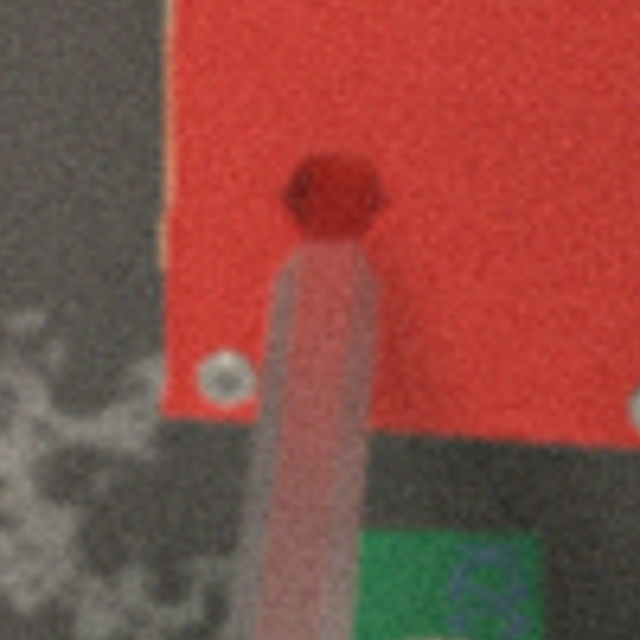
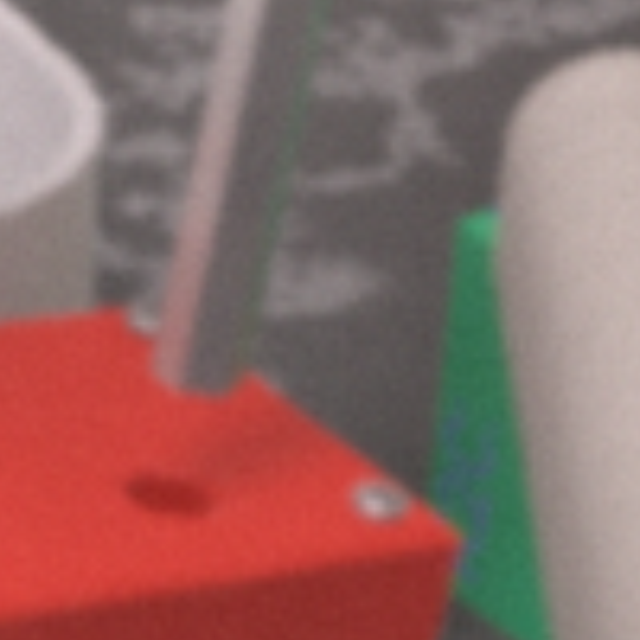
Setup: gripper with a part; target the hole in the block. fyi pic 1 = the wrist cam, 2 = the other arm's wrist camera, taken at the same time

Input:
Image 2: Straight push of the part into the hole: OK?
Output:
Yes. It's lined up and straight, so guide it straight in.
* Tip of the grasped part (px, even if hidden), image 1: [327, 278]
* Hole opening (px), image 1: [334, 203]
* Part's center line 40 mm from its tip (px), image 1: [292, 611]
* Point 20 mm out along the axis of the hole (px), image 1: [319, 348]
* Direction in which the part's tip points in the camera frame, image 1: [0.11, -0.72, 0.68]
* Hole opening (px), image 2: [172, 490]
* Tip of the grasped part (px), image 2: [196, 381]
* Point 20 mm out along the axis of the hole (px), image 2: [218, 282]
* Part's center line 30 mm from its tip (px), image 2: [268, 55]
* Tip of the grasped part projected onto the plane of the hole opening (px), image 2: [172, 490]
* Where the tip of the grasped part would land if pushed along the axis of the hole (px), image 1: [335, 203]

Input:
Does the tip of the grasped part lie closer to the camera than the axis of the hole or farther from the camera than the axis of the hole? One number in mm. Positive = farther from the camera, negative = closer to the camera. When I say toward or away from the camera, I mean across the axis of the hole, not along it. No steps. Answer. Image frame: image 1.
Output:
0.0
